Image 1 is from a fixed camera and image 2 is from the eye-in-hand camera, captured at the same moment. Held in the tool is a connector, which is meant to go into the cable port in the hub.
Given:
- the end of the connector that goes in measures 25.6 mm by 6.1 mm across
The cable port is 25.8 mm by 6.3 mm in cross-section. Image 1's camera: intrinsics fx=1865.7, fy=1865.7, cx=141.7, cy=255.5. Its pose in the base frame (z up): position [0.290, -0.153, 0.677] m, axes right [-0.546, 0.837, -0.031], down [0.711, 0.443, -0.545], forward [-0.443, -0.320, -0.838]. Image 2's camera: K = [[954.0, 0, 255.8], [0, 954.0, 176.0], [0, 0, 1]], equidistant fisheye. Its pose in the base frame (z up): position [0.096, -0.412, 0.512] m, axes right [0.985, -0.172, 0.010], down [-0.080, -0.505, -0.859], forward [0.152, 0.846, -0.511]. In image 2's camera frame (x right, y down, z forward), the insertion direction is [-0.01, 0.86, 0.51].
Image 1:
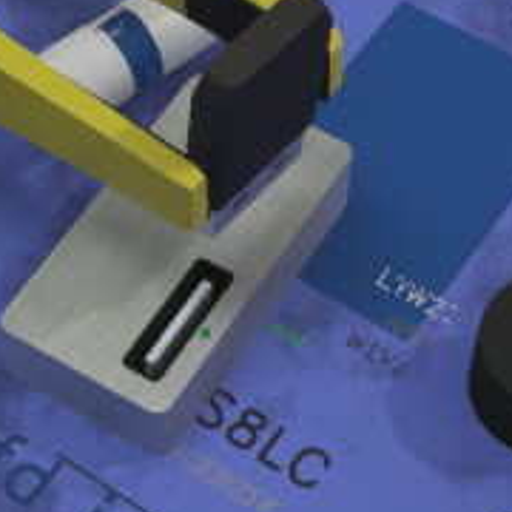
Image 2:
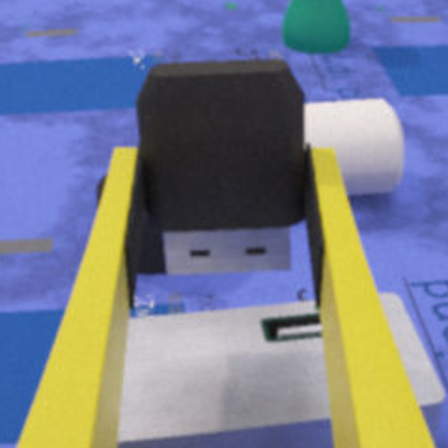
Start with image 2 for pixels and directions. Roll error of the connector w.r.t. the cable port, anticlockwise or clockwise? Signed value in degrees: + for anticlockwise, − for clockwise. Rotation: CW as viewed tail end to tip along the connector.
-8.2

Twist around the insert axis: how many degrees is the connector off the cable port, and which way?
8.2°, clockwise

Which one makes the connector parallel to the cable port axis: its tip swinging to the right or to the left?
left

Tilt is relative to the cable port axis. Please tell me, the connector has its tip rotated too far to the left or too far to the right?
Too far to the right.

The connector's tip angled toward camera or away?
toward

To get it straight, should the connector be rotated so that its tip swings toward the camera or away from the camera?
Away from the camera

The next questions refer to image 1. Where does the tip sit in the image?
(244, 188)

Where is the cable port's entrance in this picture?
(178, 318)

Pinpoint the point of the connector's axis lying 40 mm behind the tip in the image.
(264, 51)

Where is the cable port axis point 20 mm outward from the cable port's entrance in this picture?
(177, 260)

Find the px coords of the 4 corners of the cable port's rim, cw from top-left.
(201, 262), (229, 277), (155, 377), (126, 361)

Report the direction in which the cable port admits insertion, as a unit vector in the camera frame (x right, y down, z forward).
[0.03, 0.55, 0.84]

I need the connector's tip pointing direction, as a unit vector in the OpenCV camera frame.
[-0.04, 0.54, 0.84]

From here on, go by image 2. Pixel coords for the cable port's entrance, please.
(324, 324)

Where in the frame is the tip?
(228, 265)

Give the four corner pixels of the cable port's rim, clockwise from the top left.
(264, 321), (376, 309), (384, 326), (270, 339)

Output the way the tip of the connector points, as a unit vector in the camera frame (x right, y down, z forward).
[0.03, 0.89, 0.46]

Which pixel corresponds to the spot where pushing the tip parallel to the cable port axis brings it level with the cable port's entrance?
(229, 330)

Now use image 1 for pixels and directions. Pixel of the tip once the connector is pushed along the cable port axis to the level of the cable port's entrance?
(243, 241)

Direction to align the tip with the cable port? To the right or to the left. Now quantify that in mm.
left, 12.2 mm

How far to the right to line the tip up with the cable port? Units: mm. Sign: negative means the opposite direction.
-12.2
